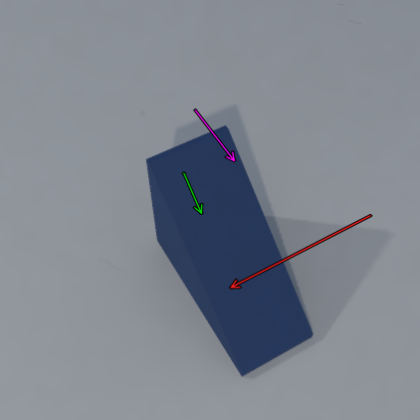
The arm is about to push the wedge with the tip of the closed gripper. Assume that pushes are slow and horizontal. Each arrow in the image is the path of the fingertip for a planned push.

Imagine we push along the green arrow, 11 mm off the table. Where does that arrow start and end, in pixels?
From (183, 173) to (201, 213)

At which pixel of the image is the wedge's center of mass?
(219, 244)

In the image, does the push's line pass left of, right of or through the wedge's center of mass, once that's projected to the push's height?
Through it

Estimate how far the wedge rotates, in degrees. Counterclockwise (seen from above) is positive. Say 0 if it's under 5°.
0
